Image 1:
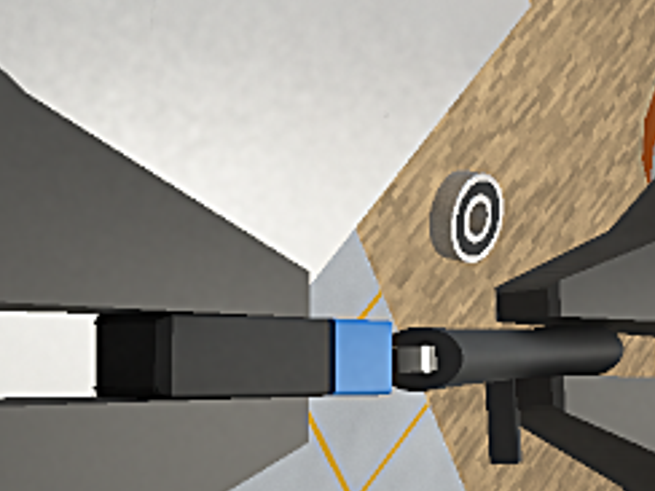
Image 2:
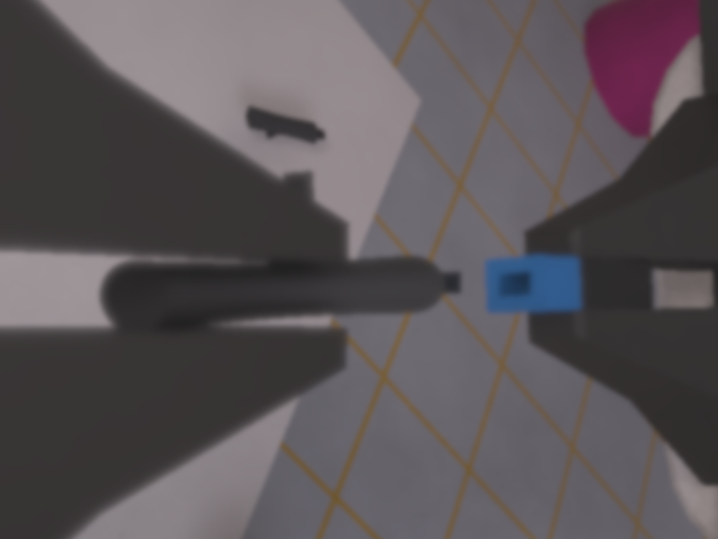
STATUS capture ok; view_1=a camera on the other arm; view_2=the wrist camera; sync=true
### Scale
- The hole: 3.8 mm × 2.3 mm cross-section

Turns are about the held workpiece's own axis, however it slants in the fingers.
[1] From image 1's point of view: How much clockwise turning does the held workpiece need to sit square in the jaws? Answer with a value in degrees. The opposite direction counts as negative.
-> -1
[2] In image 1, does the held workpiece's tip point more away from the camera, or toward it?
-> Toward
